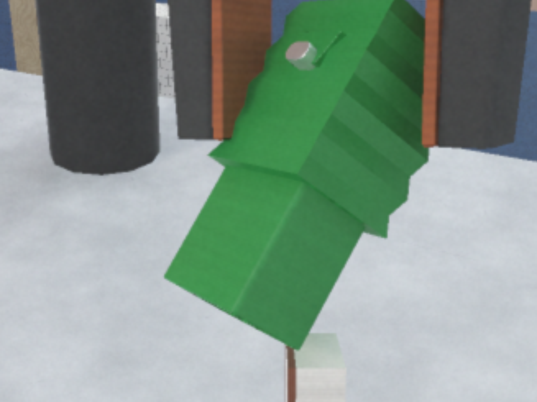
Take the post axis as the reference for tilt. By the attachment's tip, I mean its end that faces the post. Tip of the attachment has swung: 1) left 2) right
1

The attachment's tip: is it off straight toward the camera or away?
Toward, by 18°.

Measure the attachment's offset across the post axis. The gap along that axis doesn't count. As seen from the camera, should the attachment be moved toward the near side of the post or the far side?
far

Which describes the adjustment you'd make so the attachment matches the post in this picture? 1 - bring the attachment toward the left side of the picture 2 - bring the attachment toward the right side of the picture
2
